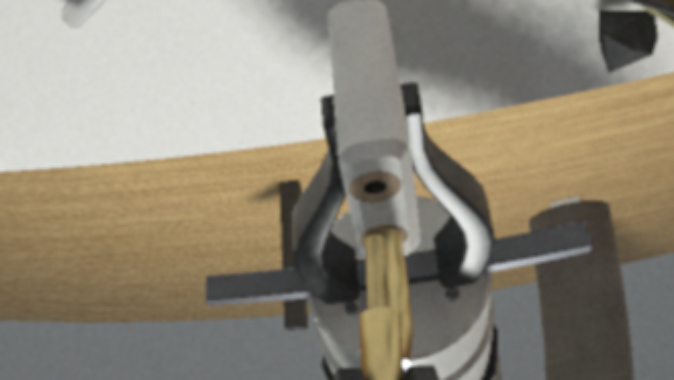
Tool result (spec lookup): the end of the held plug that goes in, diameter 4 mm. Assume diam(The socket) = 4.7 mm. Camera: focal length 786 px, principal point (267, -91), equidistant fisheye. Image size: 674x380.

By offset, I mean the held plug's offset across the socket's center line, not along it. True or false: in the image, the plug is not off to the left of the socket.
False
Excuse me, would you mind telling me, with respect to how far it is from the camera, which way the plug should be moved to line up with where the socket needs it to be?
Nearer the camera
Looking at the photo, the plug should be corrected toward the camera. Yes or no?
Yes
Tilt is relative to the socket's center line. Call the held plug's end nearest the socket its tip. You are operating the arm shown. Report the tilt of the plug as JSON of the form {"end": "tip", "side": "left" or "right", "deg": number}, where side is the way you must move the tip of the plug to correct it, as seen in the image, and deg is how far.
{"end": "tip", "side": "left", "deg": 2}
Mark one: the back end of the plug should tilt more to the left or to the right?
right
